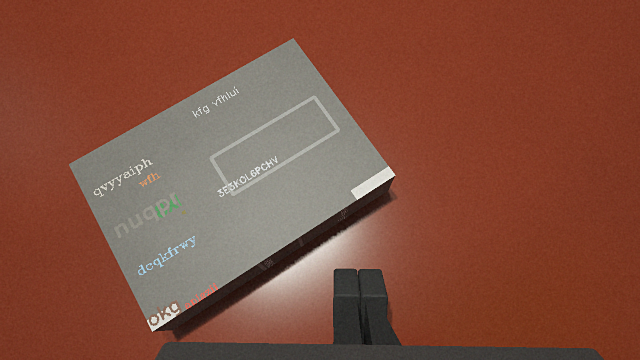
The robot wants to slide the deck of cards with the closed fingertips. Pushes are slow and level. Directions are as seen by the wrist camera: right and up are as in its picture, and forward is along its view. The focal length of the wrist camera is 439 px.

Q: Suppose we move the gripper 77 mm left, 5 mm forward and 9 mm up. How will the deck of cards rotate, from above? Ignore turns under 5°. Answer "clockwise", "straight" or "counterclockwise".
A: clockwise
